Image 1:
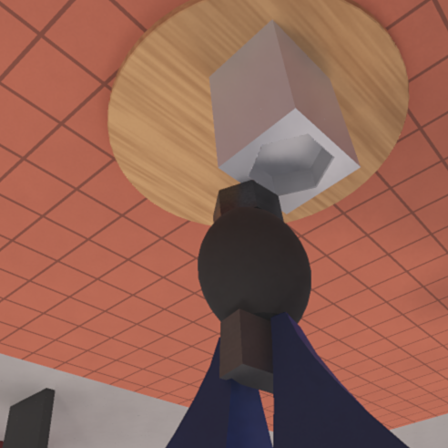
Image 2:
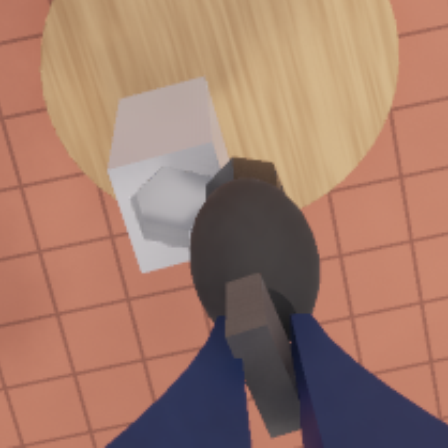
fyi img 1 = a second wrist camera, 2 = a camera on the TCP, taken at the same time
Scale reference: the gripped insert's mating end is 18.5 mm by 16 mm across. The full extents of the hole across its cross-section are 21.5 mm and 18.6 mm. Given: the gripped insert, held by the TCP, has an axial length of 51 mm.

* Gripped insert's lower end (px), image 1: [244, 204]
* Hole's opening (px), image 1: [290, 167]
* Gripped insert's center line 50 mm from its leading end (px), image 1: [270, 379]
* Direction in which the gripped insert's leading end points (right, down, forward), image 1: [-0.08, -0.75, 0.66]
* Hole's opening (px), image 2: [176, 208]
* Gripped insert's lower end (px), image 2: [246, 188]
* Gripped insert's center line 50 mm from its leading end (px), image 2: [268, 378]
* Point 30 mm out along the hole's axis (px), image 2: [177, 301]
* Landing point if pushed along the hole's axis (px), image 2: [245, 186]
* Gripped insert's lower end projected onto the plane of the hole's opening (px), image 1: [244, 201]
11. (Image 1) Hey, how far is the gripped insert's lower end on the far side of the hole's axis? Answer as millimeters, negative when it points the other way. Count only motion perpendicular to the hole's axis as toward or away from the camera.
+9.7
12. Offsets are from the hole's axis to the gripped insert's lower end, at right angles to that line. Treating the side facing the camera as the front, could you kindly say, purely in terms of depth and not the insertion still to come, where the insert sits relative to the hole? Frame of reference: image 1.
Behind it
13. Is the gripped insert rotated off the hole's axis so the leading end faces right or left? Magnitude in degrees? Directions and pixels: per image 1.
Left, 1°
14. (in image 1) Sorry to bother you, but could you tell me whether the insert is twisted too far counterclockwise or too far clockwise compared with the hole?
Counterclockwise
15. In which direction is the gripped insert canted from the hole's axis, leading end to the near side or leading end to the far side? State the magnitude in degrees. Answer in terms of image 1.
Far side, 4°
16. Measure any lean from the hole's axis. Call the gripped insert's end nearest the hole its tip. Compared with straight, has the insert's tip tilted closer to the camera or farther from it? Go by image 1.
Farther from the camera.
